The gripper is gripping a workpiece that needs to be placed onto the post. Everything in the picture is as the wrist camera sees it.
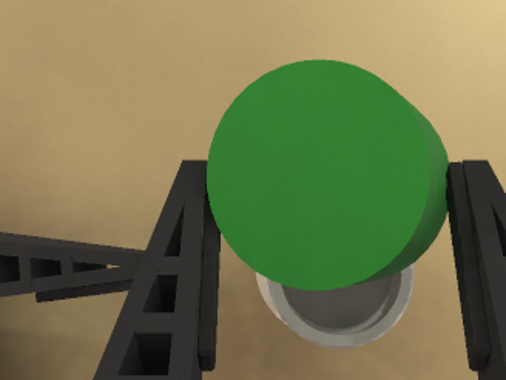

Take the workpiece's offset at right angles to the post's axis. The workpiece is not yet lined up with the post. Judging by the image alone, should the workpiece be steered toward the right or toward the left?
Toward the left

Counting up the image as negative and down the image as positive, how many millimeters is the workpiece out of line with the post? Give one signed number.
-12.3 mm

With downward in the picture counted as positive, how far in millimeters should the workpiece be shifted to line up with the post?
+12.3 mm

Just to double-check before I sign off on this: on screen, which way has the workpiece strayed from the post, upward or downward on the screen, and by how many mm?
Upward, 12.3 mm

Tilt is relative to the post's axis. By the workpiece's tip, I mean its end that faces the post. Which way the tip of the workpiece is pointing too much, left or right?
It points too much to the right.

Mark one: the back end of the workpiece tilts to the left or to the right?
left

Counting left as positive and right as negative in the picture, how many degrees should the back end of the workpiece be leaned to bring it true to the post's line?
-16.5°
